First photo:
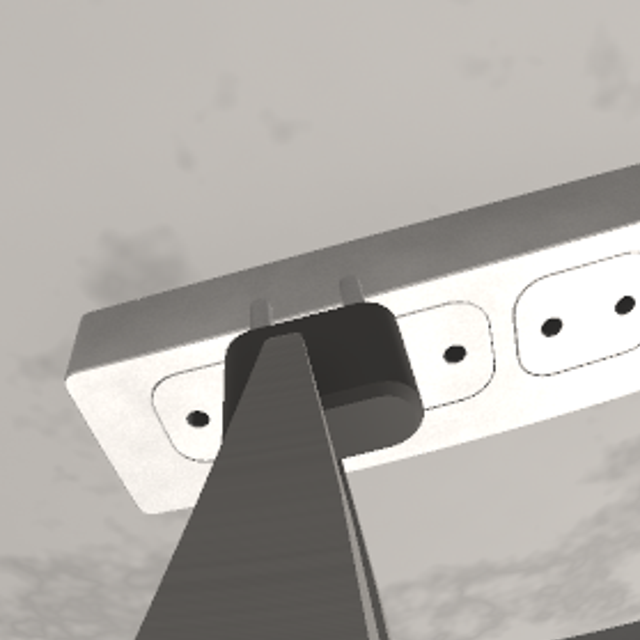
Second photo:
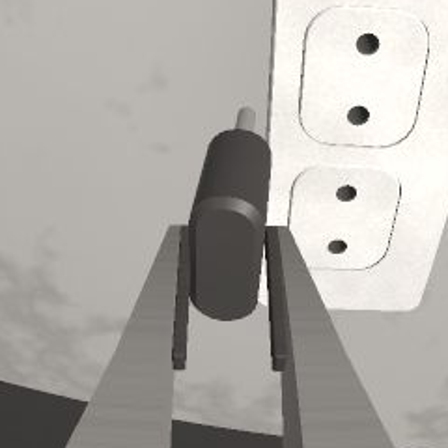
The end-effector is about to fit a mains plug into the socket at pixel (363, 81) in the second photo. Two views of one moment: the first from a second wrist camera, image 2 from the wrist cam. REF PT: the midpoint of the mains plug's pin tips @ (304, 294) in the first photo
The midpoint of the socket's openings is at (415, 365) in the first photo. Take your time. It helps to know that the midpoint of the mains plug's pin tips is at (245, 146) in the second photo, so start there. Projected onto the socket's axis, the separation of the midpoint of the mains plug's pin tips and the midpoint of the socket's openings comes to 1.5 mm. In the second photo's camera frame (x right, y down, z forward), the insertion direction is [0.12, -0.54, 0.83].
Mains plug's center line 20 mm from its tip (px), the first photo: (312, 349)
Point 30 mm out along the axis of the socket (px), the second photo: (382, 149)
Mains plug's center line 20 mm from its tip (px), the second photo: (237, 194)
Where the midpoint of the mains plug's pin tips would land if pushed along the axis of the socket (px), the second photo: (245, 143)
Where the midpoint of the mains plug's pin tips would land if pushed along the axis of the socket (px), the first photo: (304, 290)

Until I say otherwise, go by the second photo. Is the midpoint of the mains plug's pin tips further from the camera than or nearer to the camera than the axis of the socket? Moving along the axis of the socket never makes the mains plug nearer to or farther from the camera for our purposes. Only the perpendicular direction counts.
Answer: Further

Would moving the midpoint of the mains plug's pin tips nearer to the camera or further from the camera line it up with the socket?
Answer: Nearer

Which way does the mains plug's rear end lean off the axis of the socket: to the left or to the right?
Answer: Left

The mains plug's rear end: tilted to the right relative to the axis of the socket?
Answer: No
